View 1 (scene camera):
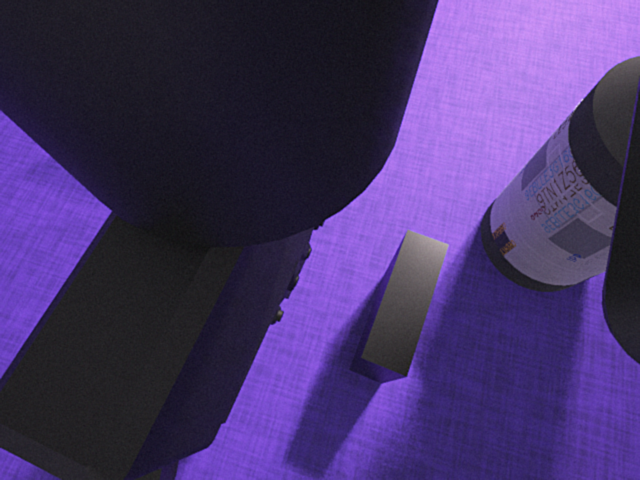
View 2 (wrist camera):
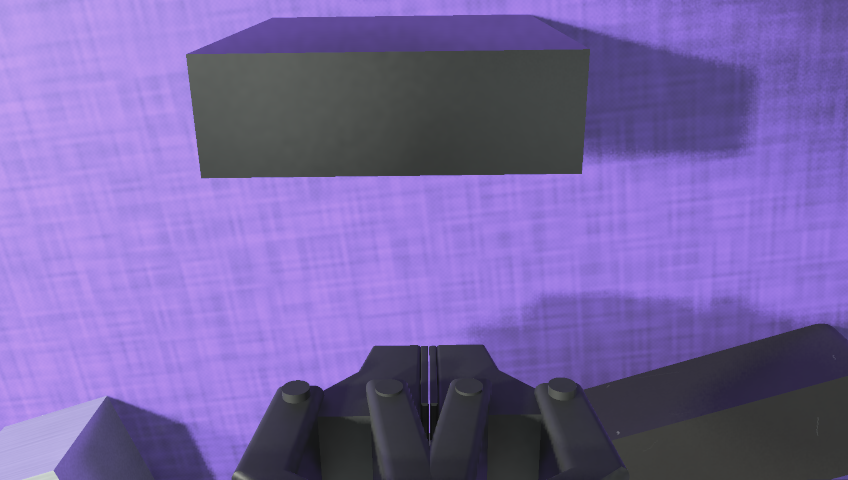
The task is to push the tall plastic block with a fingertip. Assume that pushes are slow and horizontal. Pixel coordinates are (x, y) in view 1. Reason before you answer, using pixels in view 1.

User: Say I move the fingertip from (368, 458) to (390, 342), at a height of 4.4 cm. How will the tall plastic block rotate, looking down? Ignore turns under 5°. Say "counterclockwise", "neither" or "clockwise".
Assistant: Center of mass: (393, 314)
The line of the push goes through the center of mass.
That leaves almost no lever to turn it.
Answer: neither
